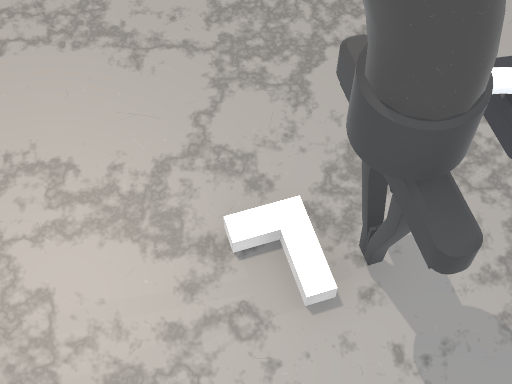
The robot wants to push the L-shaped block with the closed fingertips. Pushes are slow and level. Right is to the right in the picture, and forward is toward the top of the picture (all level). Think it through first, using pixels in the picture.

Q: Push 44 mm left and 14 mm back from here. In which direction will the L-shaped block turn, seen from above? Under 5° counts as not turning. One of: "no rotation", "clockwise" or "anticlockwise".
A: Center of mass: (286, 242)
Path: (370, 253) to (309, 271)
Looking along the push, its line passes 28 mm left of the center of mass.
Pushing on the left turns it clockwise.
Answer: clockwise
